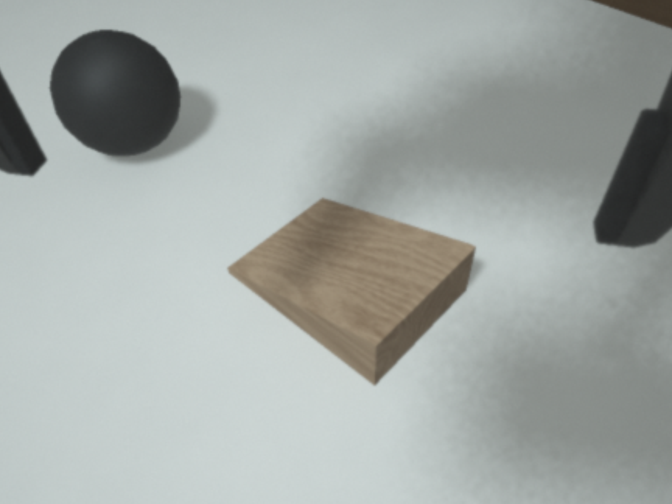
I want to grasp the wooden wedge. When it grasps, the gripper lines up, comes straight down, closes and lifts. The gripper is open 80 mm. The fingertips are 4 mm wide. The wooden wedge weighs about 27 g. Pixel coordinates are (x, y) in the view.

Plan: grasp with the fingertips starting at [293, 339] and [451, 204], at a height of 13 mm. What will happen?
It's held firmly, and lifts cleanly.
